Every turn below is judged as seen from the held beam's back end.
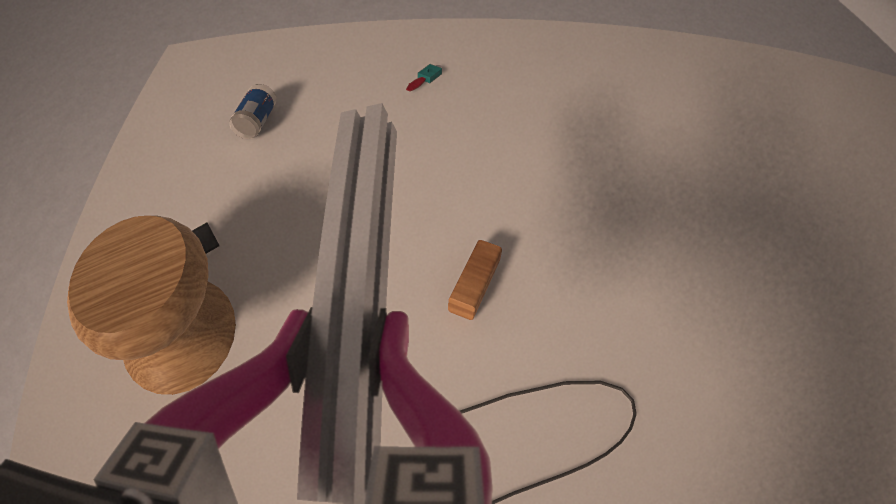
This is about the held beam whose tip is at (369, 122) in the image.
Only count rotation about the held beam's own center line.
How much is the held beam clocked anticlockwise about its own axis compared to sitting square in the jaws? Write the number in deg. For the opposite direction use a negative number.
15
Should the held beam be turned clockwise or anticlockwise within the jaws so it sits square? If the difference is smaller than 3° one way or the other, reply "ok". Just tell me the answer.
Clockwise
